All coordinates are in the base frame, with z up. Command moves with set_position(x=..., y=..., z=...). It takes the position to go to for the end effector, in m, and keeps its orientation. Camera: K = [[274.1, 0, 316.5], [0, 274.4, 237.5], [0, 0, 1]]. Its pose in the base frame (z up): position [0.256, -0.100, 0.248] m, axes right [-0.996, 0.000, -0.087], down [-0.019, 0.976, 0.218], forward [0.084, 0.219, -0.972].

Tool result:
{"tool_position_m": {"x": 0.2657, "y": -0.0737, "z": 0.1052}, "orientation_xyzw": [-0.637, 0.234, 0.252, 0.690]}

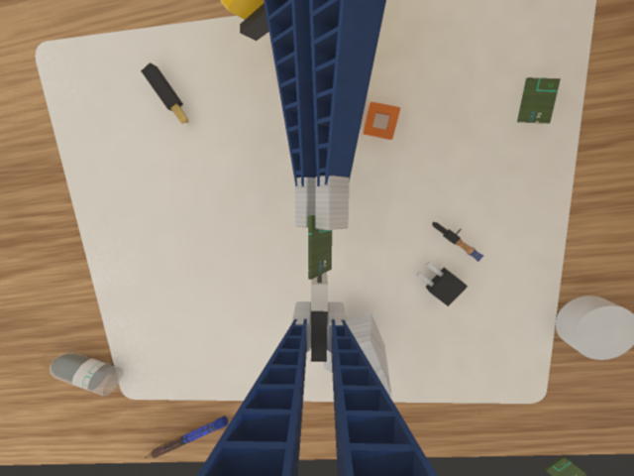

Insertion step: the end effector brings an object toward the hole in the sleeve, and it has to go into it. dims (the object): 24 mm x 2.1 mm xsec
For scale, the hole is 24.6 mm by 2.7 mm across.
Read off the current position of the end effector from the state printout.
{"x": 0.2657, "y": -0.0737, "z": 0.1052}
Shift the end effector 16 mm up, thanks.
set_position(x=0.2657, y=-0.0737, z=0.1212)
